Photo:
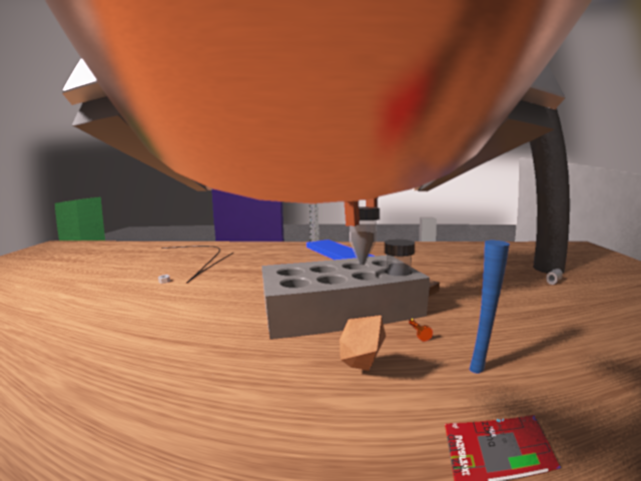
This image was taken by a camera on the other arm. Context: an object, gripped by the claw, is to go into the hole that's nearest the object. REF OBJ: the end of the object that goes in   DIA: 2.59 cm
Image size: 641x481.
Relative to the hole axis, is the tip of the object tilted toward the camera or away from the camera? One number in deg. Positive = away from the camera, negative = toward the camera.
-2
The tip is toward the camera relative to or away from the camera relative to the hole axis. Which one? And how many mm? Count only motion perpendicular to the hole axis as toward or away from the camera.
Unclear from this view: somewhere between 6.0 mm toward and 8.0 mm away. A closer look or another angle would help.
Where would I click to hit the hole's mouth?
(366, 275)
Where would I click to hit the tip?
(362, 264)
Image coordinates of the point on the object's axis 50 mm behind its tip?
(363, 213)
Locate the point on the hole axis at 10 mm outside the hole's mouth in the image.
(366, 265)
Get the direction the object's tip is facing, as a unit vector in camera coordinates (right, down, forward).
[-0.01, 0.99, 0.17]
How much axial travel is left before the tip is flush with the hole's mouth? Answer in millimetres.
11.9 mm
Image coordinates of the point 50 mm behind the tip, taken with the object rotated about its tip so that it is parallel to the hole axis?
(362, 214)
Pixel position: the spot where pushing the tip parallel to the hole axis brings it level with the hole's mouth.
(362, 275)
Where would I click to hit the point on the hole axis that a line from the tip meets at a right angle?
(366, 264)
